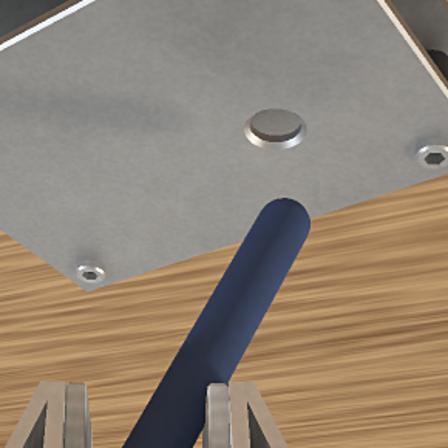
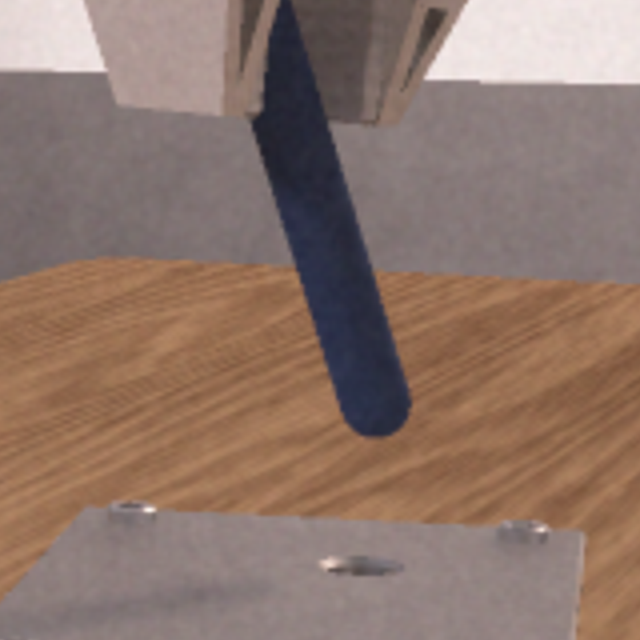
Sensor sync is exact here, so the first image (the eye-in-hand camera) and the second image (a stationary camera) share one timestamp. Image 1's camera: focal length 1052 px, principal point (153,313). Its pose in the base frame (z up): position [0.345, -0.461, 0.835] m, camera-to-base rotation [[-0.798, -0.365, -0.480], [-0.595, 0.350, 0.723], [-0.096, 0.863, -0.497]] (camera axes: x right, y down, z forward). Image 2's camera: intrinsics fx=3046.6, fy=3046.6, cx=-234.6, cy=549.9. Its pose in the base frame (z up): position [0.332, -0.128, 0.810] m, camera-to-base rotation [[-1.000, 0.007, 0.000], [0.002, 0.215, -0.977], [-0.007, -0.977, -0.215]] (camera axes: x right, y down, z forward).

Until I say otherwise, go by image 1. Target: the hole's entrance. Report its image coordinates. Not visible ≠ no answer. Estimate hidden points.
(275,129)
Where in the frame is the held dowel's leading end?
(293,206)
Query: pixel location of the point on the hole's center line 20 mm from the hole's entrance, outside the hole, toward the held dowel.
(268,269)
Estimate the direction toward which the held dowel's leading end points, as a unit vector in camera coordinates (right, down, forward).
[0.45, -0.73, 0.51]
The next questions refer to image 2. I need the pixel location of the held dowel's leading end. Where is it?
(385,434)
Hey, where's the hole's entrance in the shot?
(361,565)
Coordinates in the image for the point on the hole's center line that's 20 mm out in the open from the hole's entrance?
(370,337)
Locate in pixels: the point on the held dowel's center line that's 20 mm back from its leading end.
(320,224)
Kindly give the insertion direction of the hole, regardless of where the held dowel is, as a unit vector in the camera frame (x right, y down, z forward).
[0.01, 0.98, 0.22]
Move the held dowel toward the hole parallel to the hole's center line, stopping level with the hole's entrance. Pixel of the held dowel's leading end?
(380,561)
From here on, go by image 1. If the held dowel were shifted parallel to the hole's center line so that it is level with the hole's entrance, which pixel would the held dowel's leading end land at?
(296,130)
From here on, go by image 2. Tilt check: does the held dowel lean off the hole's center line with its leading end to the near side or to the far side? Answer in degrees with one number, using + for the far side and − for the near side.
14
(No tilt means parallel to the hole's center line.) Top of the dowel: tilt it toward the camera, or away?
Away
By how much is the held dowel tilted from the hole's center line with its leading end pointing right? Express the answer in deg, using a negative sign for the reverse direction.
17
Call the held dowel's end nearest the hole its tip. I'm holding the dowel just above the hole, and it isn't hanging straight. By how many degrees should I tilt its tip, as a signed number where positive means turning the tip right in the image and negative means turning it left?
-17°
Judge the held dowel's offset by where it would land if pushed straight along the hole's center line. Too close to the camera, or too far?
Too far.
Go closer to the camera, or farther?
Closer.
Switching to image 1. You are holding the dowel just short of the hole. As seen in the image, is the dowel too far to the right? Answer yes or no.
Yes
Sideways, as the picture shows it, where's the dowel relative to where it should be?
Too far right
